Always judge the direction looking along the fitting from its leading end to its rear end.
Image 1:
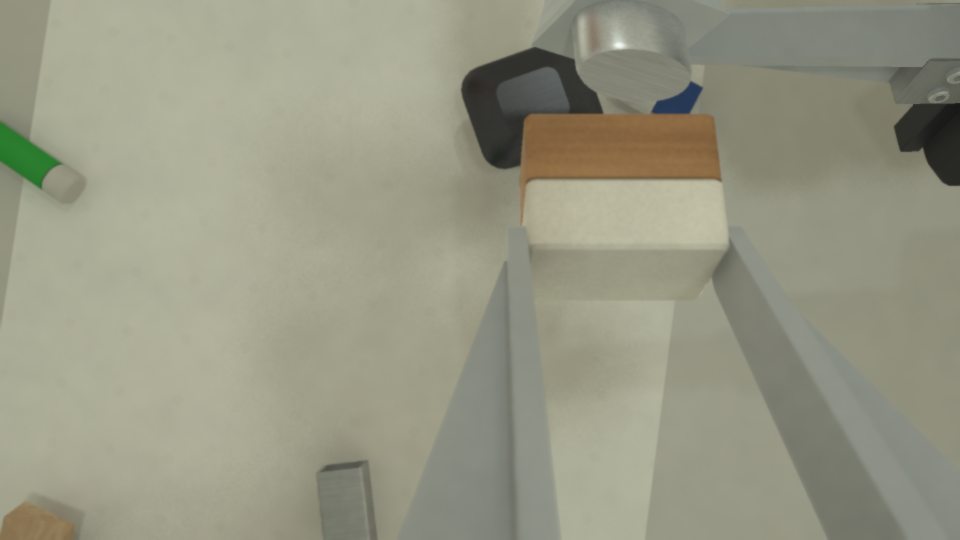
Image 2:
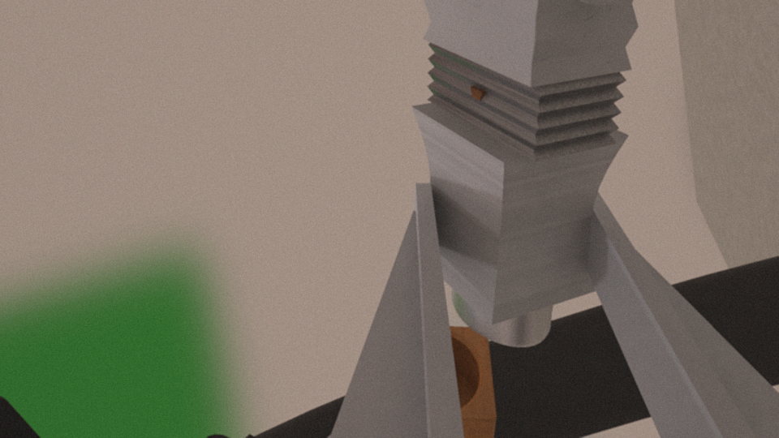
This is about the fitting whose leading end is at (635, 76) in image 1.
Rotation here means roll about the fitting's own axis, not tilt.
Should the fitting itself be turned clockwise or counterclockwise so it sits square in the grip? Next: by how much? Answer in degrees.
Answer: Counterclockwise, 27 degrees
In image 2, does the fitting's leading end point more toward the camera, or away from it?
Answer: Away
